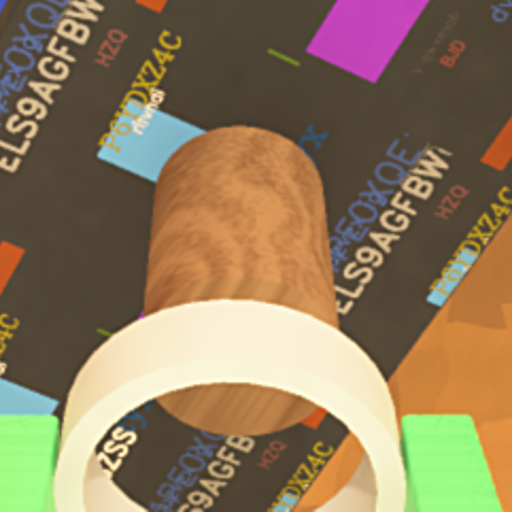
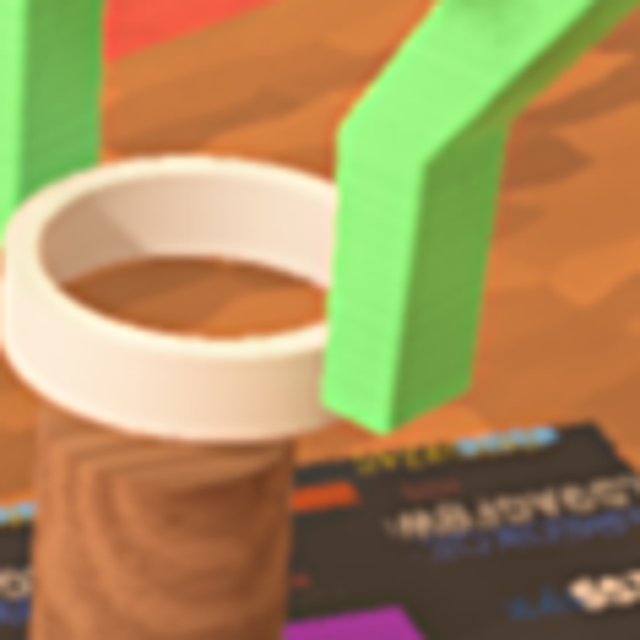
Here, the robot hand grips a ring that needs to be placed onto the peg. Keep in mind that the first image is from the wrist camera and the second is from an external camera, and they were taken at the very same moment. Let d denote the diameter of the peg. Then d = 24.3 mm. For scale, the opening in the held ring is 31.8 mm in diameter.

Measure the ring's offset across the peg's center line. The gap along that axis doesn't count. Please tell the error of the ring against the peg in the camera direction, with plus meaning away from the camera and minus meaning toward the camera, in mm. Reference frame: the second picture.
+1.2 mm
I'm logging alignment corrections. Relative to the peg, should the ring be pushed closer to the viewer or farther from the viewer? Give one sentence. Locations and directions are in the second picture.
It should be pushed closer to the viewer.
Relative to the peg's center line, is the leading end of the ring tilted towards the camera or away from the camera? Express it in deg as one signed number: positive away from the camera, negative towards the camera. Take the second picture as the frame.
0
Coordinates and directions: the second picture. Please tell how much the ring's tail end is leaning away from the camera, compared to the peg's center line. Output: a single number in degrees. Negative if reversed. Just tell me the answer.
0
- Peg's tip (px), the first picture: (241, 359)
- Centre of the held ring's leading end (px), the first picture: (229, 430)
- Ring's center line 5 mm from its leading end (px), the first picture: (229, 466)
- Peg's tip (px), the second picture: (167, 416)
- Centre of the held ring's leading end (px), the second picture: (201, 337)
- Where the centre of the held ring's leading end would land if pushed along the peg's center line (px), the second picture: (197, 411)
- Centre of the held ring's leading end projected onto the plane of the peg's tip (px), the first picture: (229, 377)
